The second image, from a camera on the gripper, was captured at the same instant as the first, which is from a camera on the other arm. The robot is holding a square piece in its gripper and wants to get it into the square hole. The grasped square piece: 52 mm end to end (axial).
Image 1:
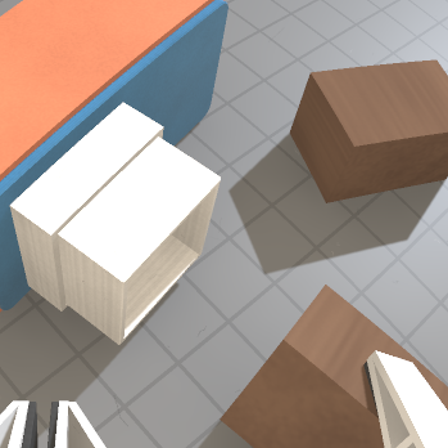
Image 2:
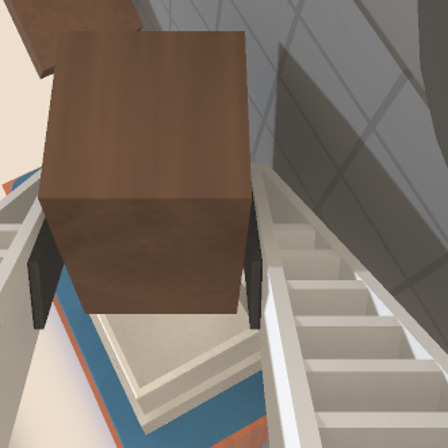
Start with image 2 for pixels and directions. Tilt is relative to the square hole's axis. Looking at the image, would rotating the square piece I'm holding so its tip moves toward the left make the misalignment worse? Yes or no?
Yes
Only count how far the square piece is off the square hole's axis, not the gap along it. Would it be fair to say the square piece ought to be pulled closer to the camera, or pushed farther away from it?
pushed
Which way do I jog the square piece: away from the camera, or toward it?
away
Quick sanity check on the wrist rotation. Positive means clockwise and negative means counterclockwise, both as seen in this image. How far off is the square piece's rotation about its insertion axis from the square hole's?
28°
